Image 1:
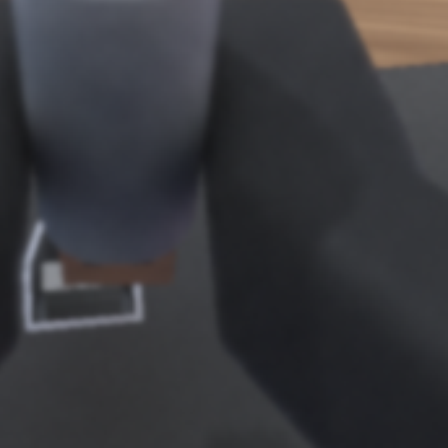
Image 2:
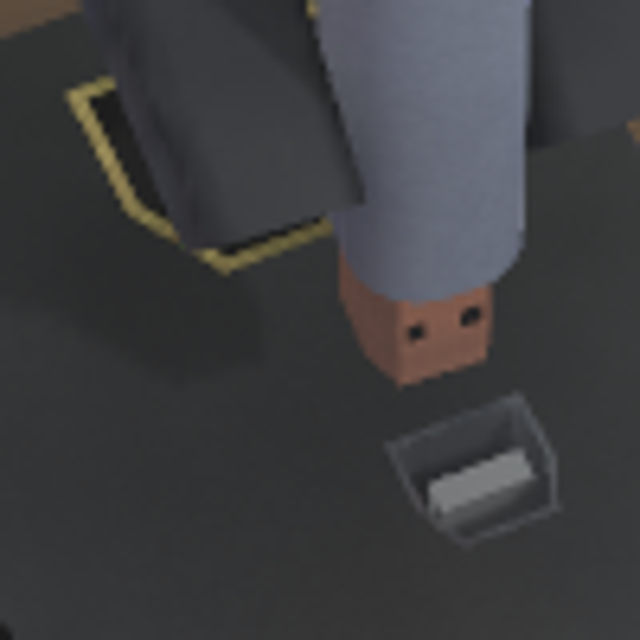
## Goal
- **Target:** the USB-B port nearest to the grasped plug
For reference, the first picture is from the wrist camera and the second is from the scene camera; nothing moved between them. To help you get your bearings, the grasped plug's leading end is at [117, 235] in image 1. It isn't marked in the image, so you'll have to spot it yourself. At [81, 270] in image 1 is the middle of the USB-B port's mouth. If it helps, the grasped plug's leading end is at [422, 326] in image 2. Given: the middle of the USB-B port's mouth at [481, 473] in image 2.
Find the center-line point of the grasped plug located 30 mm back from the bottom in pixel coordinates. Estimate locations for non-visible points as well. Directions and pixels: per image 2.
[422, 41]
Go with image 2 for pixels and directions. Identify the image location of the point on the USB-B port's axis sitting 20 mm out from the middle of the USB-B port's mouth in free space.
[484, 302]
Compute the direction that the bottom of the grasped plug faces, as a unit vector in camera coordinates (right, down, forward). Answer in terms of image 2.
[0.00, 0.57, 0.82]
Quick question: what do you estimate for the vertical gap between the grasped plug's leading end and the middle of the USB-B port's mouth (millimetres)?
15.5 mm
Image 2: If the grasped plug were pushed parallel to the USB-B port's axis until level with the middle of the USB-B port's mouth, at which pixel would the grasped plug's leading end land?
[422, 457]
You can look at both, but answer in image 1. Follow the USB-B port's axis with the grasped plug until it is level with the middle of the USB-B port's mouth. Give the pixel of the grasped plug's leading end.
[118, 299]
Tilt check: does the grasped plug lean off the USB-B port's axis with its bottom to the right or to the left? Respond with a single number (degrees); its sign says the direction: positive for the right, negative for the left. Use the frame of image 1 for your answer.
0
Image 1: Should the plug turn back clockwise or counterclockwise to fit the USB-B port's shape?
counterclockwise
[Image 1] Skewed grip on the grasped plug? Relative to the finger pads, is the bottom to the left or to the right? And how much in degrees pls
0°
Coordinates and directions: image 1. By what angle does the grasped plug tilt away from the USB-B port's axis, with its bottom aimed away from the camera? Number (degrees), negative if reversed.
0
